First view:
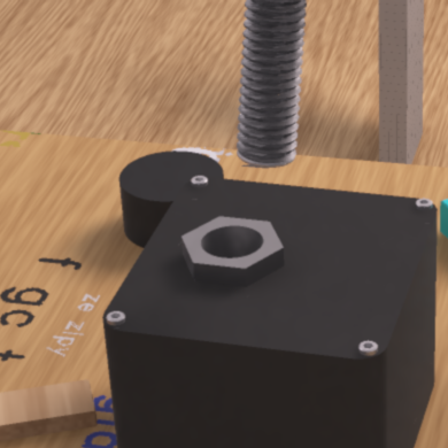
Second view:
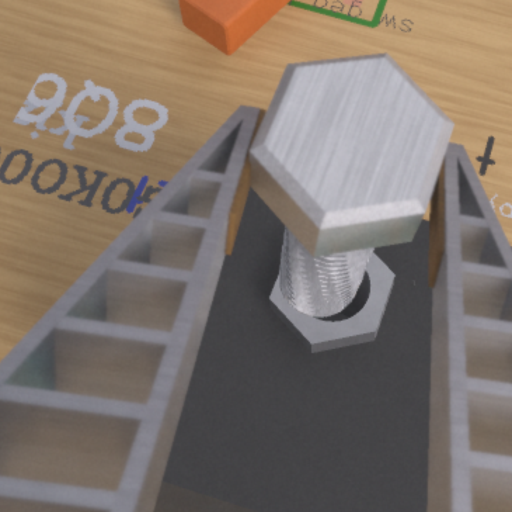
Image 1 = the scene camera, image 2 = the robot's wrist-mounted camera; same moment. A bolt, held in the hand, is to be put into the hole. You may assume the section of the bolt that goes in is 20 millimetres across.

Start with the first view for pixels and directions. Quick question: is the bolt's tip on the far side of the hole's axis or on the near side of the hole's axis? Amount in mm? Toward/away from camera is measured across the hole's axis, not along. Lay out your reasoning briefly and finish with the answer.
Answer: The first view: bottom at [265, 156], hole at [232, 241]
The second view: bottom at [319, 279], hole at [332, 286]
Let g be the gap along the axis, d the offset away from the first view's camera, and s the offset to the right in the first view
s ≈ 12.8 mm
In the first view it looks 27.3 mm out along the axis: 0.86 g + 0.51 d - 0.01 s = 27.3
In the second view it looks -3.5 mm across the axis (right is positive): 1.0 d = -3.5
Solving: g = 34.0 mm, d = -3.5 mm
Answer: near side, 3.5 mm
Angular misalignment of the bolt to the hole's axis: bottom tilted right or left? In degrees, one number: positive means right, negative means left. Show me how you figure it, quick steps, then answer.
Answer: Bottom at [265, 156]
50 mm back along its center line: [275, 10]
If it were straight, that would be at [259, 14]
The difference has a component of 16.4 px right
At about 3.19 px/mm, that's 16.4 / 3.19 = 5.1 mm
Its back end leans asin(5.1 / 50) = 6° that way, so its bottom points left
Answer: -6
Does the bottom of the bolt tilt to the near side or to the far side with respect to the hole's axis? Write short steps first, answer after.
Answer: Bottom at [265, 156]
50 mm back along its center line: [275, 10]
If it were straight, that would be at [259, 14]
The difference has a component of 5.0 px to the far side
At about 1.3 px/mm, that's 5.0 / 1.3 = 3.8 mm
Its back end leans asin(3.8 / 50) = 4° that way, so its bottom points to the near side
Answer: near side
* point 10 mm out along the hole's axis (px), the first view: [230, 216]
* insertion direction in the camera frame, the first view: [0.02, 0.83, 0.56]
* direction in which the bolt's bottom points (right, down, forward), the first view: [-0.08, 0.87, 0.49]
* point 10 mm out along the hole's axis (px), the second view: [333, 271]
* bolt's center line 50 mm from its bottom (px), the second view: [337, 205]
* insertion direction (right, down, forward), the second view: [-0.11, 0.49, 0.86]
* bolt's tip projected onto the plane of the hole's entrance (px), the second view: [319, 328]
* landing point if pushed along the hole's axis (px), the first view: [270, 245]
